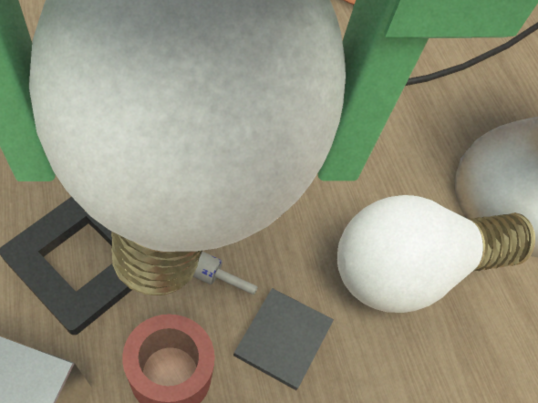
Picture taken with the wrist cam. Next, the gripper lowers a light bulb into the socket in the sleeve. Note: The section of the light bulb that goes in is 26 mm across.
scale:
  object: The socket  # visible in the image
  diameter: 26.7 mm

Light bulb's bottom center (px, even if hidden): (154,258)

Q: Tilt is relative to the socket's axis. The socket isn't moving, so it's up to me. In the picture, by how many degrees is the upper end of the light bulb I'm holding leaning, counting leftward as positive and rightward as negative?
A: -9°

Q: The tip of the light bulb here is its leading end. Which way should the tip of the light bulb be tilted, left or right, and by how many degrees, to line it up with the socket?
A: Right, 9 degrees
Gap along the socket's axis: 75.9 mm

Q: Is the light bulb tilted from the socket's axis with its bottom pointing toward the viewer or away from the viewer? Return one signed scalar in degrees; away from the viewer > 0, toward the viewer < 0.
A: 1
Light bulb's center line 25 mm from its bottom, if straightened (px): (148,207)
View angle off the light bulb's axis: 31 degrees
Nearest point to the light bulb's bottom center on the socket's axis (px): (160,273)
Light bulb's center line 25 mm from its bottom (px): (164,208)
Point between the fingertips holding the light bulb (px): (185,156)
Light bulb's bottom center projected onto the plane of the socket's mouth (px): (164,345)
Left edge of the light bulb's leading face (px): (114,259)
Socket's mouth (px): (168,356)
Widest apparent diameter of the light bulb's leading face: 79 px
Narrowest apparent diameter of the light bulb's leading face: 68 px

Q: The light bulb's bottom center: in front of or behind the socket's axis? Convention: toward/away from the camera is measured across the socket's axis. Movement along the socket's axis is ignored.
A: Behind

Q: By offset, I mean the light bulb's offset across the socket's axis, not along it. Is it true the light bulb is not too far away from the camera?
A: No
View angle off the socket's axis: 19 degrees
